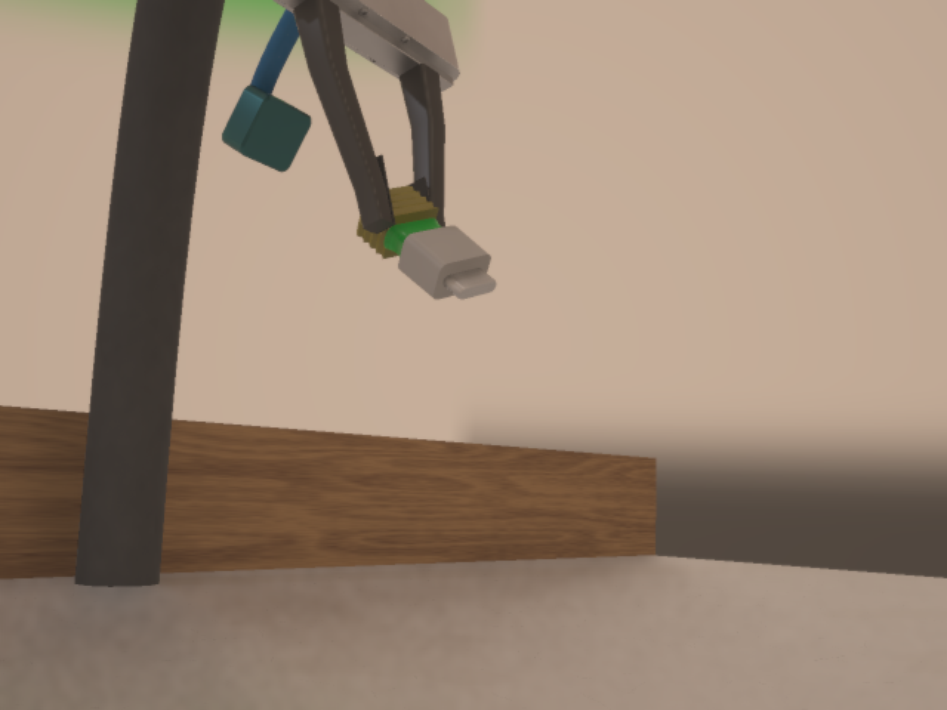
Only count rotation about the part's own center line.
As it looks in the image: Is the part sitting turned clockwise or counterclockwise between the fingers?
Counterclockwise

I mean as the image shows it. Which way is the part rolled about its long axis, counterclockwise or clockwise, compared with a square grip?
Counterclockwise

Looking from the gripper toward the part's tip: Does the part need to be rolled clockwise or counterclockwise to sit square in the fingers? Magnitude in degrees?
Counterclockwise, 27°
